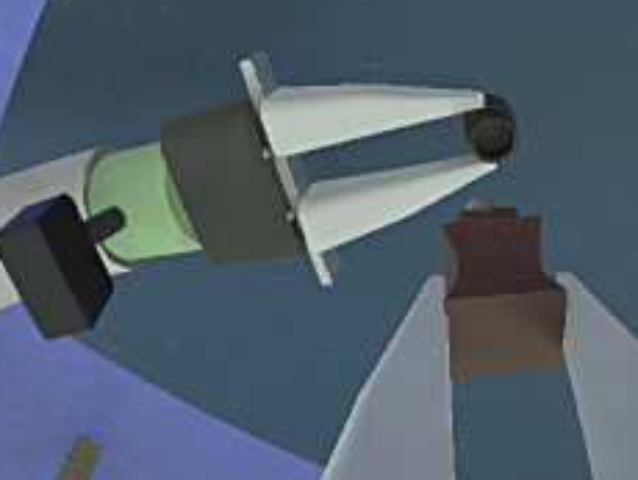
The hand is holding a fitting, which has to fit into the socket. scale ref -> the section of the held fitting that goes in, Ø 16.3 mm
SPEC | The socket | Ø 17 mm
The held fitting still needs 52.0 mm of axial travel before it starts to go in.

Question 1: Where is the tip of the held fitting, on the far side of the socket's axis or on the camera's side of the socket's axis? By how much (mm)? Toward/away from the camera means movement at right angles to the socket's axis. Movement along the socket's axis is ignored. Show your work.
Tip at (485, 215), socket at (494, 141)
Gap along the axis ≈ 52.0 mm
Pushed straight in, it lands at (476, 161)
Its miss has a component of 16.2 px away from the camera
Scale that way ≈ 2.13 px/mm
Offset = 16.2 / 2.13 = 7.6 mm
=> far side, 7.6 mm
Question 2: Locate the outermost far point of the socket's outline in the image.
(498, 158)
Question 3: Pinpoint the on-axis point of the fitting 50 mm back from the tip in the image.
(499, 291)
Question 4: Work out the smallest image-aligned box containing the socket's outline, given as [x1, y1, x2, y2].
[475, 122, 513, 159]
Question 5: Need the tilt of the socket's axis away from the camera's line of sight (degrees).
21°
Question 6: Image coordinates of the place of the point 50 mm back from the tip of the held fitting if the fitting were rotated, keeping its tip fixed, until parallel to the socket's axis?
(499, 291)
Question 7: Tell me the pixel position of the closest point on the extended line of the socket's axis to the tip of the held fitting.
(508, 190)
